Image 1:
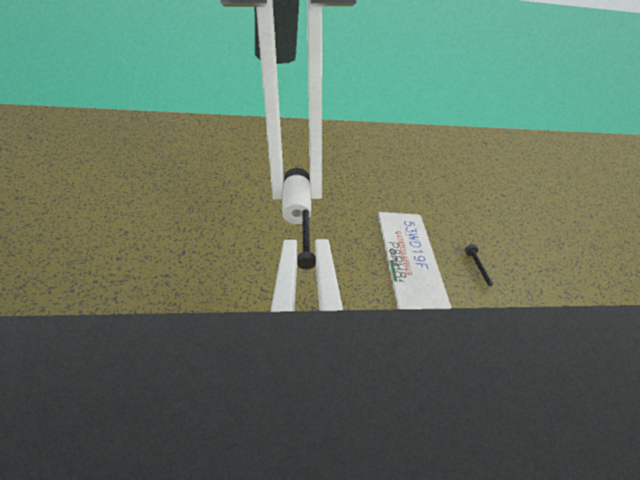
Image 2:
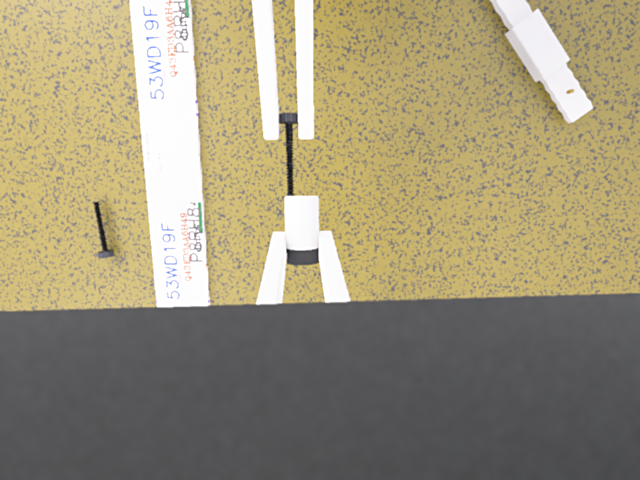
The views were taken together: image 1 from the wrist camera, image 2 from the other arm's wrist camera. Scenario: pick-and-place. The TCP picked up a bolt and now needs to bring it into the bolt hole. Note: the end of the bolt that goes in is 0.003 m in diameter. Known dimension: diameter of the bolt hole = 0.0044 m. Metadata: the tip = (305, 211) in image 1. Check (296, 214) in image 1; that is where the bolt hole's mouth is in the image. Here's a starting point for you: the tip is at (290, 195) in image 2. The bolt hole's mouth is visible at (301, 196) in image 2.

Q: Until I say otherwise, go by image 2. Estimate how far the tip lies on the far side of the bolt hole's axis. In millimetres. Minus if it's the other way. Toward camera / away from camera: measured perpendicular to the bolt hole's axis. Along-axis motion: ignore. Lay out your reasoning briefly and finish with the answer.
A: Image 2: tip at (290, 195), bolt hole at (301, 196)
Image 1: tip at (305, 211), bolt hole at (296, 214)
Let g be the gap along the axis, d the offset away from image 2's camera, and s the offset to the right in image 2
s ≈ -3.9 mm
In image 2 it looks 0.3 mm out along the axis: 1.0 g + 0.02 d = 0.3
In image 1 it looks -1.3 mm out along the axis: 0.69 g + 0.73 d + 0.04 s = -1.3
Solving: g = 0.3 mm, d = -1.9 mm
Final answer: -1.9
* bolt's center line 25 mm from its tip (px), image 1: (306, 258)
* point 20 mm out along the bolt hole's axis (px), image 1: (296, 250)
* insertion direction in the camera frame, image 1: [-0.03, -0.73, 0.68]
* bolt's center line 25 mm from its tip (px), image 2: (288, 122)
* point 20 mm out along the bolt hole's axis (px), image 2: (300, 139)
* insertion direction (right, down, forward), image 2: [0.01, 0.99, 0.13]
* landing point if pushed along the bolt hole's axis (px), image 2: (290, 196)
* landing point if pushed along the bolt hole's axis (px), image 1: (305, 210)
